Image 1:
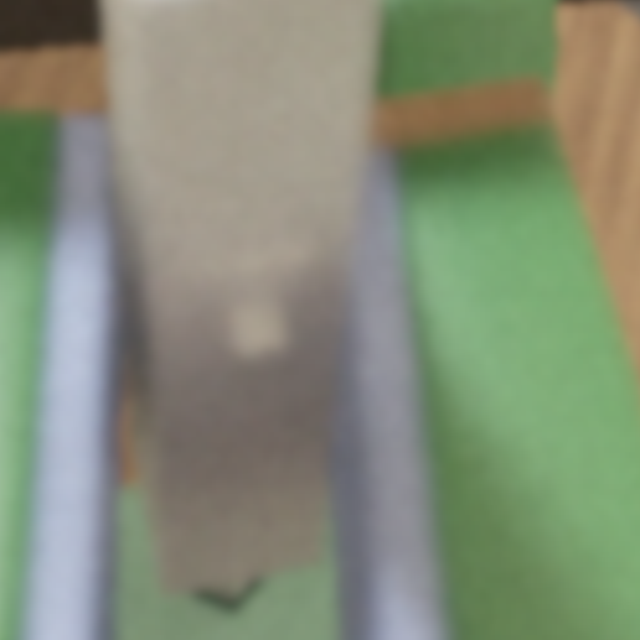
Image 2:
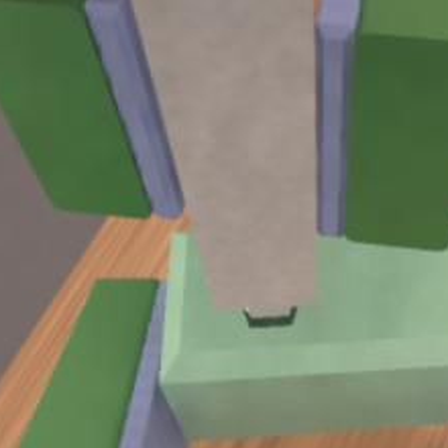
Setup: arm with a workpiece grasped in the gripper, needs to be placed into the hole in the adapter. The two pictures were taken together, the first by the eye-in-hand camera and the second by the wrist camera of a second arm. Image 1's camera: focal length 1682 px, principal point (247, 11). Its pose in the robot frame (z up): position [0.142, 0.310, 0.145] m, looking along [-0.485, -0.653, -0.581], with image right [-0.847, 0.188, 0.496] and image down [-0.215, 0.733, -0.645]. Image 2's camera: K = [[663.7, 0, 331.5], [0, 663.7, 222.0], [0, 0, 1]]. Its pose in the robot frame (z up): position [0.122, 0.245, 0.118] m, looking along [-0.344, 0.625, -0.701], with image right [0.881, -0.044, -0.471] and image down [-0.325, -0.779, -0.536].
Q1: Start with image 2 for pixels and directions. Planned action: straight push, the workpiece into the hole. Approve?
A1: Yes. It's lined up and straight, so push it straight in.
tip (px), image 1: (221, 551)
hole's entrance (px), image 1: (221, 559)
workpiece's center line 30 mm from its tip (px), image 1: (228, 161)
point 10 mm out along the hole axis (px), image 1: (222, 456)
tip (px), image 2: (269, 294)
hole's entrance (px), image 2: (270, 301)
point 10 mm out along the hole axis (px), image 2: (261, 232)
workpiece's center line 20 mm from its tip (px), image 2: (247, 121)
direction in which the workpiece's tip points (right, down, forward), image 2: [-0.01, 0.59, 0.81]
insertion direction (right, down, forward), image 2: [-0.01, 0.59, 0.81]
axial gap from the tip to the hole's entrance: 1 mm
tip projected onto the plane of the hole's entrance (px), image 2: (270, 300)
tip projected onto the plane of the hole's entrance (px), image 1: (221, 561)
